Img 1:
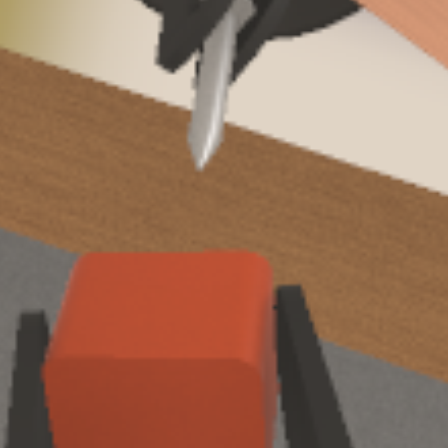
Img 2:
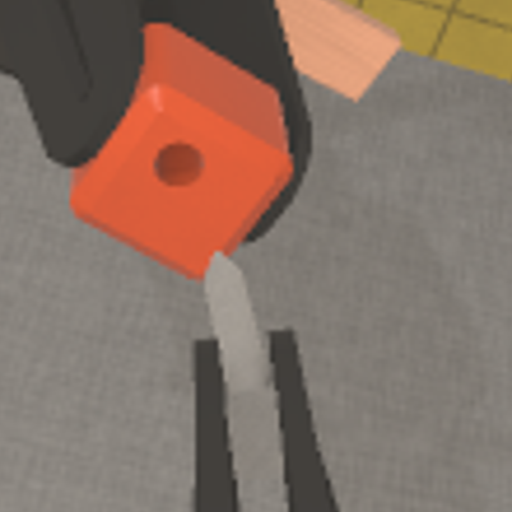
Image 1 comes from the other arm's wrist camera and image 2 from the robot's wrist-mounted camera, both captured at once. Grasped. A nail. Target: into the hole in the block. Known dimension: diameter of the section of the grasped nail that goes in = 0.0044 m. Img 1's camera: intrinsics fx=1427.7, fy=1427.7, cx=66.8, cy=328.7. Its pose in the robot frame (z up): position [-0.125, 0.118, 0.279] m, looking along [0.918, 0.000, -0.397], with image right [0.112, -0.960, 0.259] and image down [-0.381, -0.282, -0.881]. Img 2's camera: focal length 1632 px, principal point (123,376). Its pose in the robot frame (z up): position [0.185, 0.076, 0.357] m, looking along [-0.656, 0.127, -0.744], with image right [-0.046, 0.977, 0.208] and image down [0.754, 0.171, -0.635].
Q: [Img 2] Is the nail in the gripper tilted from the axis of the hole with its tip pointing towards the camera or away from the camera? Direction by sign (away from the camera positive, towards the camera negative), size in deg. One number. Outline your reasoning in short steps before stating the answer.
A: If it were straight, the nail would be seen about 31° from end-on
It's seen about 27° from end-on
Its back end leans 31 - 27 = 4° towards the camera, so its tip points away from the camera
Final answer: +4
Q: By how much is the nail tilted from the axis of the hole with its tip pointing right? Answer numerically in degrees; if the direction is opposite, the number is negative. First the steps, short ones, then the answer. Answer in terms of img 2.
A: Tip at (217,253)
30 mm back along its center line: (249,389)
If it were straight, that would be at (233,409)
The difference has a component of 17.2 px right
At about 10.16 px/mm, that's 17.2 / 10.16 = 1.7 mm
Its back end leans asin(1.7 / 30) = 3° that way, so its tip points left
Final answer: -3
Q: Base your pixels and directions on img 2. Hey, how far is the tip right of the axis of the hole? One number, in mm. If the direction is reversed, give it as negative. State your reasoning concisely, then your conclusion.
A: Tip at (217,253), hole at (179,165)
Gap along the axis ≈ 24.2 mm
Pushed straight in, it lands at (207,154)
Its miss has a component of 28.9 px right
Scale that way ≈ 7.92 px/mm
Offset = 28.9 / 7.92 = 3.6 mm
Final answer: +3.6
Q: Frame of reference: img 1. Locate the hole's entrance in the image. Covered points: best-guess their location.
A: (199,295)
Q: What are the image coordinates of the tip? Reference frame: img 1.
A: (199,168)
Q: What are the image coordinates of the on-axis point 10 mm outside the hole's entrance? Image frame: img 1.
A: (208,248)
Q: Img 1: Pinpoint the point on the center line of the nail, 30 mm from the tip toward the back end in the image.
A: (219,47)
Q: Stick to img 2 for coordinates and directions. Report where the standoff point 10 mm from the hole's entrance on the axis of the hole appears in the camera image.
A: (181,203)
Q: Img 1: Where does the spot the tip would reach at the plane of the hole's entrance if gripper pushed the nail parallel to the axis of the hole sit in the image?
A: (178,273)
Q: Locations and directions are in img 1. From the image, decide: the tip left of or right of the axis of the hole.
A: left
